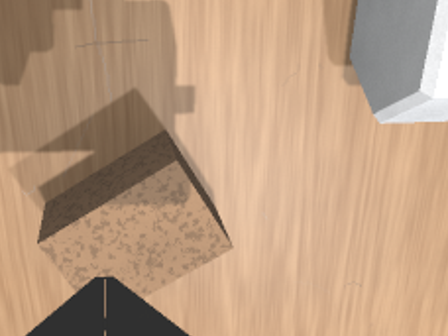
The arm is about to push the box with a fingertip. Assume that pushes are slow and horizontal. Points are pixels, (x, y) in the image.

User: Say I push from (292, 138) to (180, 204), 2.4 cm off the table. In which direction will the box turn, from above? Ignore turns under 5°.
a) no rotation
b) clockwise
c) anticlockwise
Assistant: a
